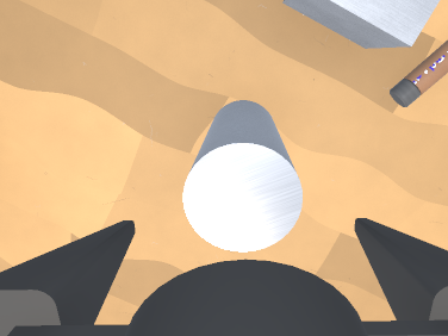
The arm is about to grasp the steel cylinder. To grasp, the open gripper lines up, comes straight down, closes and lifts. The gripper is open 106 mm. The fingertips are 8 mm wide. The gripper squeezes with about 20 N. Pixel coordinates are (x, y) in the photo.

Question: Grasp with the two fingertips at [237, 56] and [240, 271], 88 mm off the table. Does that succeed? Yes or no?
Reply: Yes
